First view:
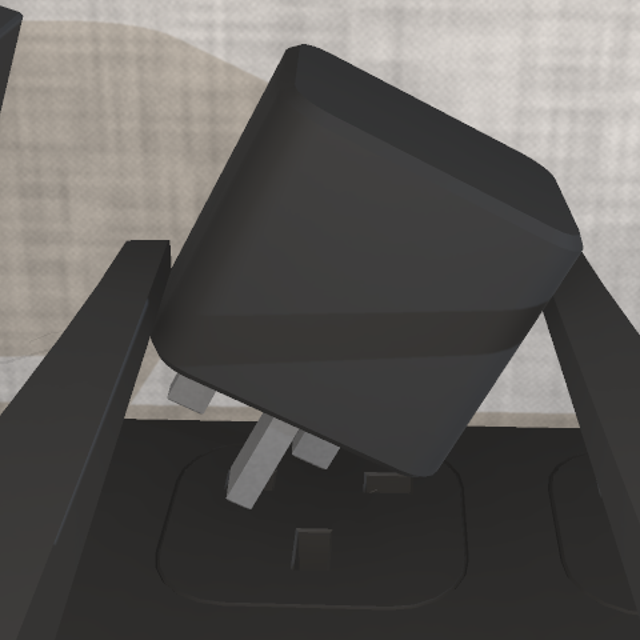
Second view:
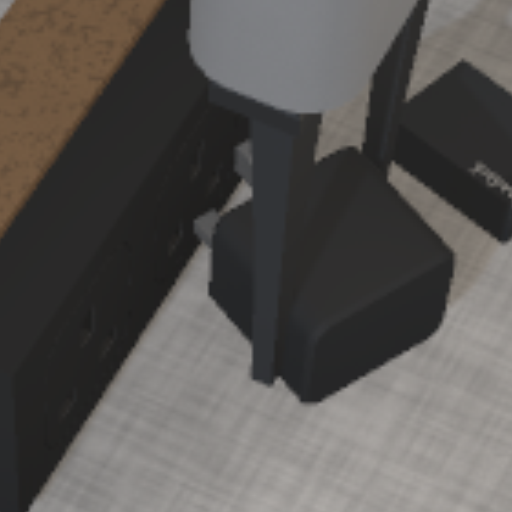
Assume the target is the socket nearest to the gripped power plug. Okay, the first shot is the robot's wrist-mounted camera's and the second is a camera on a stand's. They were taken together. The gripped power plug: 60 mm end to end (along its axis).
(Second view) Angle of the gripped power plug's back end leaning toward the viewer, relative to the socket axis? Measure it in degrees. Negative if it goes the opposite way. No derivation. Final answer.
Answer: 17.7
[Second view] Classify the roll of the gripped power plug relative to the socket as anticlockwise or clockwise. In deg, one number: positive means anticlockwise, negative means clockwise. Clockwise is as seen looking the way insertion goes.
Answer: 2.3
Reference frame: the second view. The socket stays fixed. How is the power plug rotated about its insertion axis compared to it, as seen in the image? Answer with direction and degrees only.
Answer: counterclockwise 2.3 degrees
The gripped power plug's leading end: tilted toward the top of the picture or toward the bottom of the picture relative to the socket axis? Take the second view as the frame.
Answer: up
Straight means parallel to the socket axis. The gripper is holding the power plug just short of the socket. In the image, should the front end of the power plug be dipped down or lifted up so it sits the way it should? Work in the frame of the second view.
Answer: down
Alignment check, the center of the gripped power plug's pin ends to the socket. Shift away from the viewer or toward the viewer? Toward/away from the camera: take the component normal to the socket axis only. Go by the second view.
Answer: toward
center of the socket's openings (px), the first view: (315, 517)
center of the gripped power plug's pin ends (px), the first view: (243, 462)
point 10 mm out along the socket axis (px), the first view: (314, 462)
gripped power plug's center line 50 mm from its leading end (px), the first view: (400, 193)
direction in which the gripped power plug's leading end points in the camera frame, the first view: [-0.47, 0.81, 0.34]
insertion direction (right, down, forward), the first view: [0.00, 0.91, 0.41]
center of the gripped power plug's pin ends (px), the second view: (239, 174)
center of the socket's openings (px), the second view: (195, 182)
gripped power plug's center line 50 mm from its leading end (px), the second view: (357, 306)
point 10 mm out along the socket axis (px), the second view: (231, 196)
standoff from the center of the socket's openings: 6.9 mm
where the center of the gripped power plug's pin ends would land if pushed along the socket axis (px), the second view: (215, 164)
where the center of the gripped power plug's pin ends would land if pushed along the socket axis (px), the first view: (244, 499)
